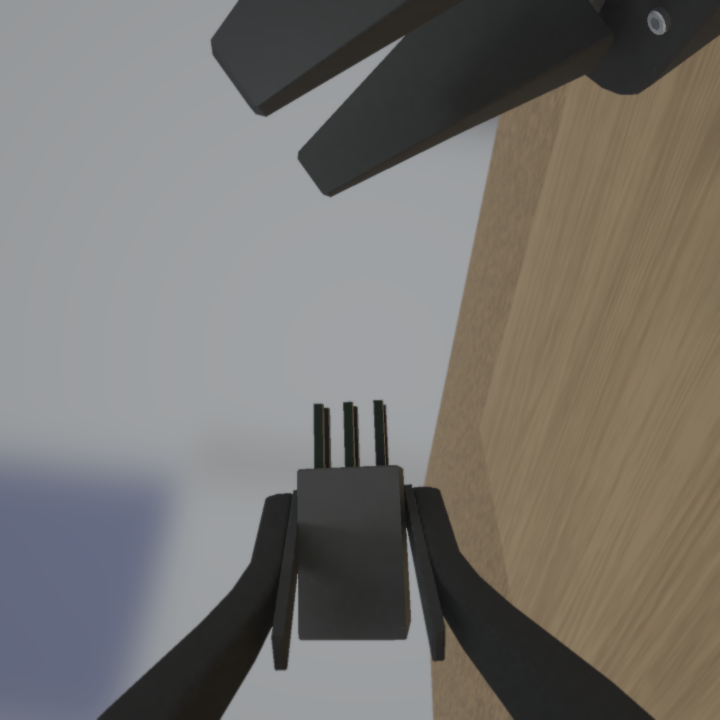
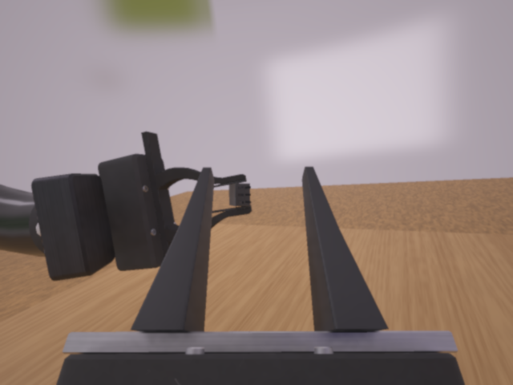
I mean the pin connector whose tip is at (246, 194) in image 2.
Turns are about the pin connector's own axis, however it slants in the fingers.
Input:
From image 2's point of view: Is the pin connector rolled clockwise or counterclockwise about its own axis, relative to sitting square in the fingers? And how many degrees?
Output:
Clockwise, 9°

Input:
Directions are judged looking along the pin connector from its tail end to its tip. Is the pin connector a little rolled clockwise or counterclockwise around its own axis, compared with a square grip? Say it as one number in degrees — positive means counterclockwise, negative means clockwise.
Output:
9

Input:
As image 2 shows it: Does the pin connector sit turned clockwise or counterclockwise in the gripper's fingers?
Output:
Clockwise

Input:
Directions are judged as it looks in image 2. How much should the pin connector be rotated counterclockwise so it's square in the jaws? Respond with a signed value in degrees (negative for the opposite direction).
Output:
9
